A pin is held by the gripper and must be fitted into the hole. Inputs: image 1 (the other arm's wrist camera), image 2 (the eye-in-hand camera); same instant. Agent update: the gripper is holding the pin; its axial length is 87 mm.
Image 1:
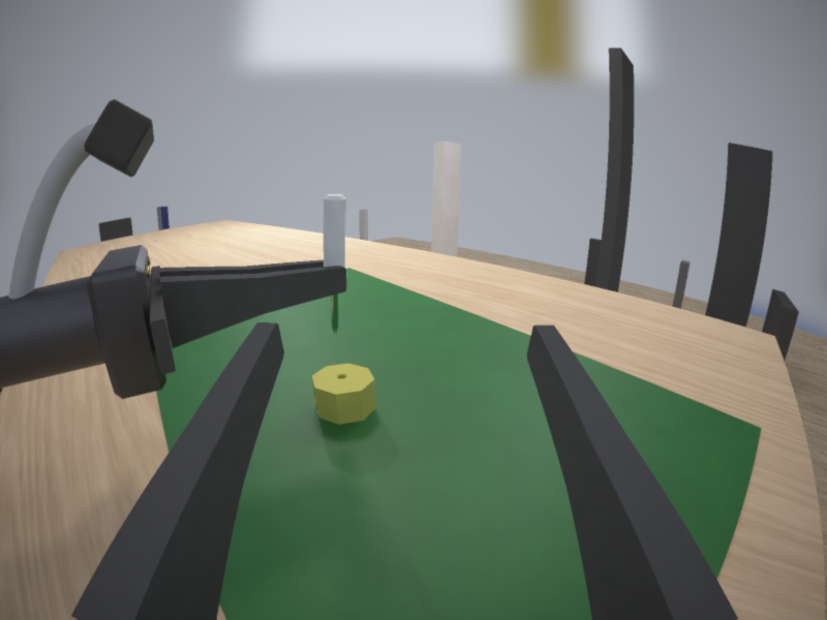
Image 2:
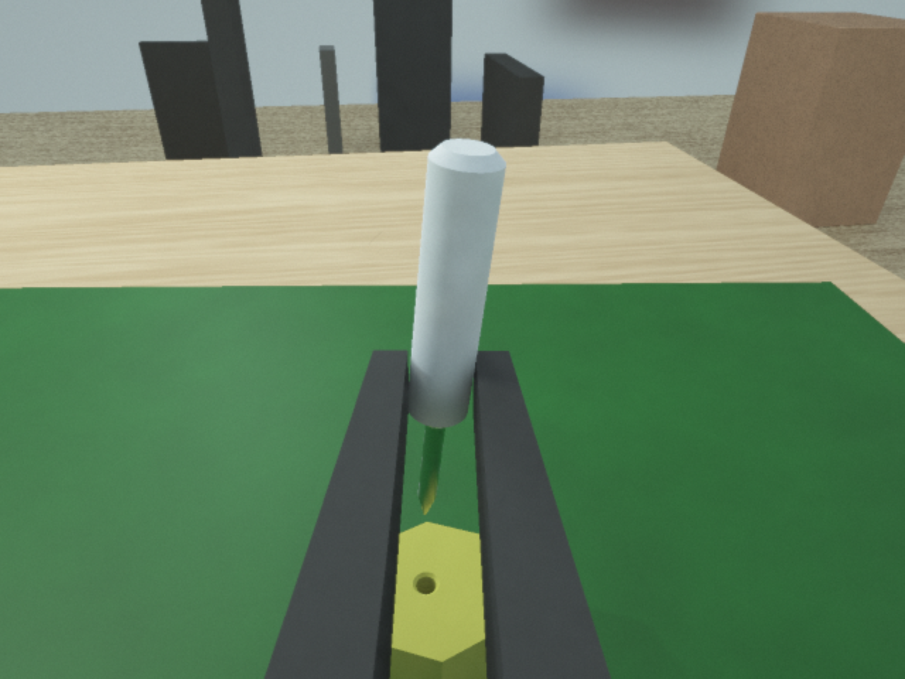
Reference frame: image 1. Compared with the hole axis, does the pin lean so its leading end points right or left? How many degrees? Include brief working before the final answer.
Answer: Leading end at [335, 335]
50 mm back along its center line: [334, 258]
If it were straight, that would be at [331, 256]
The difference has a component of 2.6 px right
At about 1.71 px/mm, that's 2.6 / 1.71 = 1.5 mm
Its upper end leans asin(1.5 / 50) = 2° that way, so its leading end points left
Answer: Left, 2°

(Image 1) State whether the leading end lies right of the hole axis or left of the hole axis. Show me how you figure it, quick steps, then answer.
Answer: Leading end at [335, 335], hole at [341, 376]
Gap along the axis ≈ 30.0 mm
Pushed straight in, it lands at [338, 377]
Its miss has a component of 3.5 px left
Scale that way ≈ 1.51 px/mm
Offset = 3.5 / 1.51 = 2.3 mm
Answer: Left

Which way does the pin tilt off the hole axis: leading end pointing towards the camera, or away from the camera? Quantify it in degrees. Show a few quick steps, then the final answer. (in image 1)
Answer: If it were straight, the pin would be seen about 67° from end-on
It's seen about 63° from end-on
Its upper end leans 67 - 63 = 4° towards the camera, so its leading end points away from the camera
Answer: Away, 4°

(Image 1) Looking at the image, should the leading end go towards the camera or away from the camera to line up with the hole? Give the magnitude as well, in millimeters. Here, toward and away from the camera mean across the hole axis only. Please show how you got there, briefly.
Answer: Image 1: leading end at [335, 335], hole at [341, 376]
Image 2: leading end at [424, 513], hole at [426, 583]
Let g be the gap along the axis, d the offset away from image 1's camera, and s the offset to the right in image 1
s ≈ -2.3 mm
In image 1 it looks 25.9 mm out along the axis: 0.88 g + 0.48 d = 25.9
In image 2 it looks -0.1 mm across the axis (right is positive): -0.89 d + 0.45 s = -0.1
Solving: g = 30.0 mm, d = -1.1 mm
Answer: Away, 1.1 mm

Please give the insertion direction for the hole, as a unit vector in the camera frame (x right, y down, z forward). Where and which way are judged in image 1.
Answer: [-0.02, 0.94, 0.34]

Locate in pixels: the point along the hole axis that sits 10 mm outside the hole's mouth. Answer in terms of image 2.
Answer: [425, 559]

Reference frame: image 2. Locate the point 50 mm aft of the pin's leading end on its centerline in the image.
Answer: [445, 338]

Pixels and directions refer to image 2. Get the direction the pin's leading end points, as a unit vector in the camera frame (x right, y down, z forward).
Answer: [-0.11, 0.83, 0.55]

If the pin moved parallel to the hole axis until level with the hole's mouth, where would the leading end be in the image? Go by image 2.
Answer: [425, 591]
